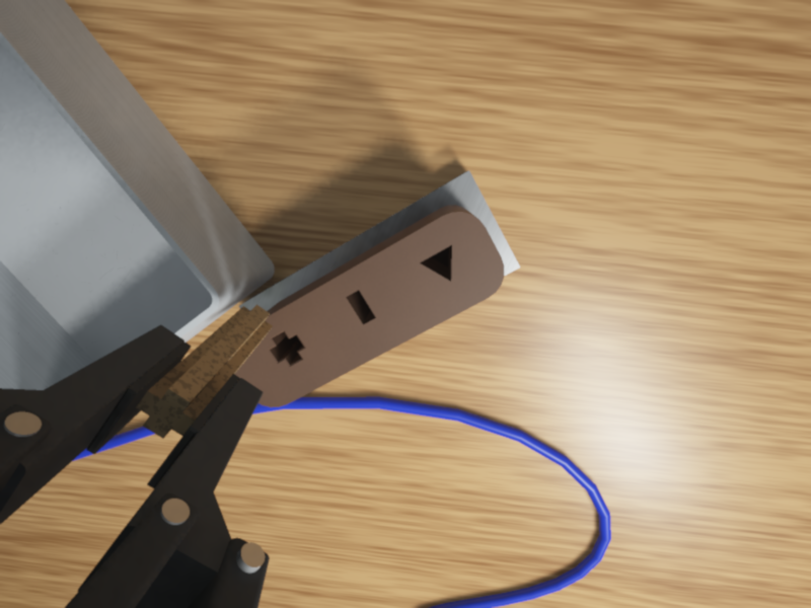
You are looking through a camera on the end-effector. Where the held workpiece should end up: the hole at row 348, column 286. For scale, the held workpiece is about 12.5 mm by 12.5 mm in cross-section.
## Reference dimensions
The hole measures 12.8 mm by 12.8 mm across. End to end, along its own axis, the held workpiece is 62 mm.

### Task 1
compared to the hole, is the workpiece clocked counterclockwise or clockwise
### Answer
counterclockwise
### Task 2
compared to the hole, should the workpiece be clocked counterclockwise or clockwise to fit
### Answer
clockwise
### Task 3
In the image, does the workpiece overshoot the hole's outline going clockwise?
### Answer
No.
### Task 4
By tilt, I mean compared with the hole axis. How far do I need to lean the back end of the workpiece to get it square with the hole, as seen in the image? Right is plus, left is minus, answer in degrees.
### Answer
-3°
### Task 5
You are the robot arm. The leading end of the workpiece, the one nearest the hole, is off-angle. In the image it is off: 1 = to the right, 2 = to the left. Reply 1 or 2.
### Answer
2
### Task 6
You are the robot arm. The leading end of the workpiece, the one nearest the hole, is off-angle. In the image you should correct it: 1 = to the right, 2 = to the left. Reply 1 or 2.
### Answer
1
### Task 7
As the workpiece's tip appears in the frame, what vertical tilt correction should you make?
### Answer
Tip tilted down
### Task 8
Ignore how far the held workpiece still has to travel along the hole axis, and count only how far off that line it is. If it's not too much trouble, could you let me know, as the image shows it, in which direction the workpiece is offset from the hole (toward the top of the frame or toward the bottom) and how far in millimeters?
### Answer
Toward the top of the frame, 13.7 mm
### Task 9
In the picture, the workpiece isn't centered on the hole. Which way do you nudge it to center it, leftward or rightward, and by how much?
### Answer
Rightward, 8.1 mm
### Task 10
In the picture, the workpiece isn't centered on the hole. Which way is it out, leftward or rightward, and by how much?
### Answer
Leftward, 8.1 mm
